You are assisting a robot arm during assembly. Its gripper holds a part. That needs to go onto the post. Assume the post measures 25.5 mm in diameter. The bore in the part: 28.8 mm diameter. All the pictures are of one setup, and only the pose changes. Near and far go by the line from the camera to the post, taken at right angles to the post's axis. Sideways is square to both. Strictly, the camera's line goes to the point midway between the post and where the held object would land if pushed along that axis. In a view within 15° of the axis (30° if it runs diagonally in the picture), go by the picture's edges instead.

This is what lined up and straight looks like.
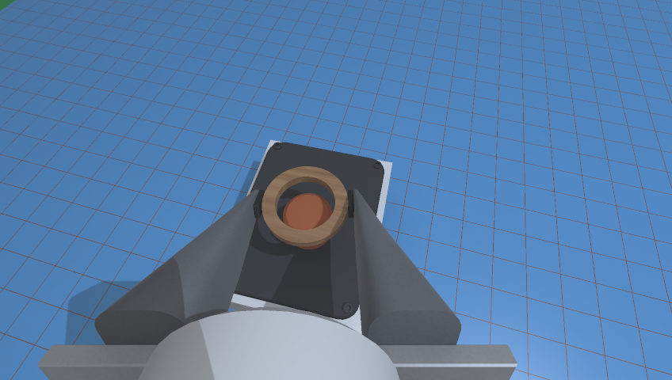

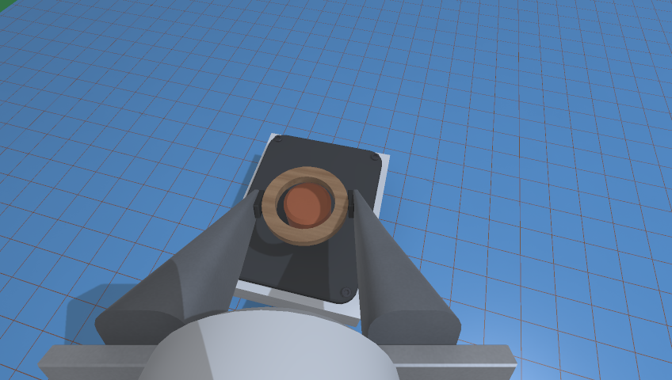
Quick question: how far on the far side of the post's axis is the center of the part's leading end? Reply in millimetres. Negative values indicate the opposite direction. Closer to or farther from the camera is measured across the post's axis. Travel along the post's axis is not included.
-8
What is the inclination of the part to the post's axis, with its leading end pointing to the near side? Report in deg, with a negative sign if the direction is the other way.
2

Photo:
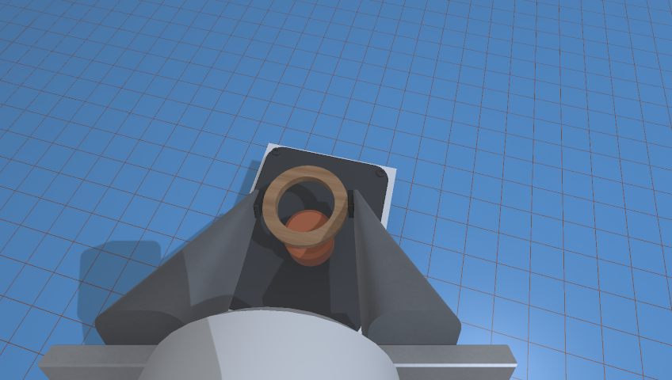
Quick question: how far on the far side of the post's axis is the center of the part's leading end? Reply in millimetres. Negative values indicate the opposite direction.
11
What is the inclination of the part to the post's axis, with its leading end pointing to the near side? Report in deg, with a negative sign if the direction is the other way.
1

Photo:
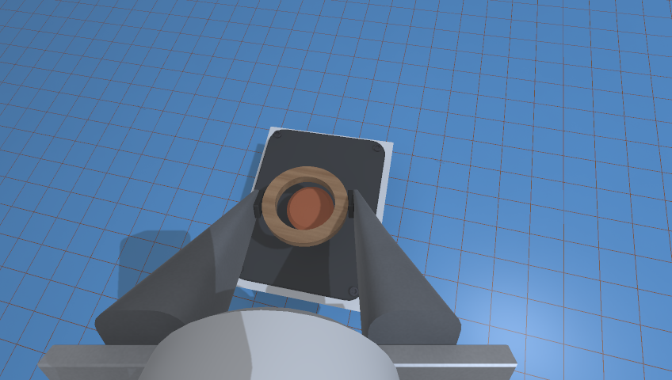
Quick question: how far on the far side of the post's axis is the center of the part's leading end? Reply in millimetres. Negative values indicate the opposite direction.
-3
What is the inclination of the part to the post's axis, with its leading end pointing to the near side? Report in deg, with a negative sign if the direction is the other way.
6

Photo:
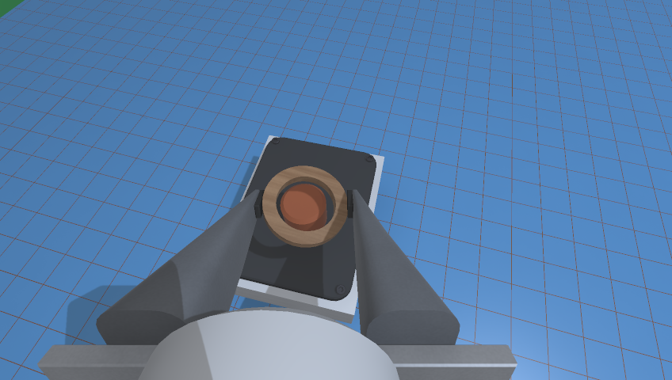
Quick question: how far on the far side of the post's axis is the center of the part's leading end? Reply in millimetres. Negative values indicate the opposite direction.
-11
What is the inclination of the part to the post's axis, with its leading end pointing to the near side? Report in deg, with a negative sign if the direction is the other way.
-5

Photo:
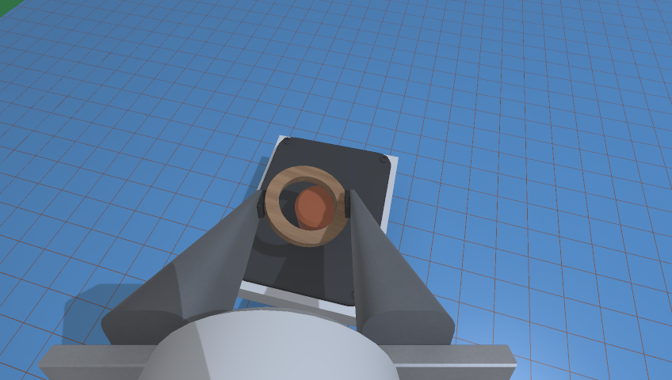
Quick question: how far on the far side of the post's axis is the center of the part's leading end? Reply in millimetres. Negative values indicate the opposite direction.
-6
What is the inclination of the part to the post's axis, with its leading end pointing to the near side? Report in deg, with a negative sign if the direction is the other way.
-4

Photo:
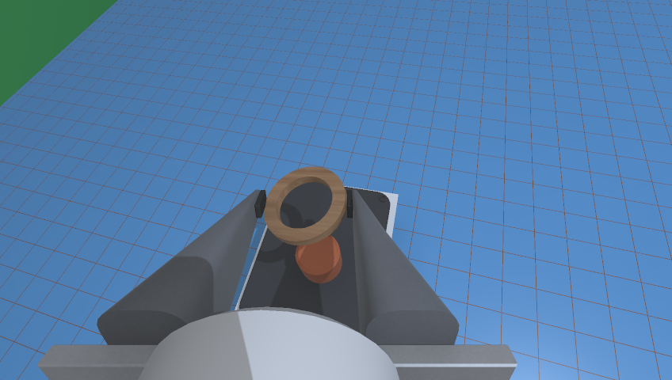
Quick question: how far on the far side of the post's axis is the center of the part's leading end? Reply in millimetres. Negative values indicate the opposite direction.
11
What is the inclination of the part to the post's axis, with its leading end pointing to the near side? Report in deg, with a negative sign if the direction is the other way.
6

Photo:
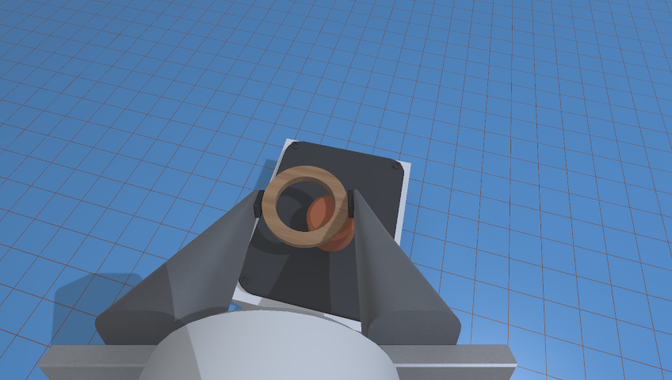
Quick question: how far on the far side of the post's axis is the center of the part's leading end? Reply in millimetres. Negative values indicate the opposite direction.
3
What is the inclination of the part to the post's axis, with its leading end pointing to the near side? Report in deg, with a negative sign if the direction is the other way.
-4
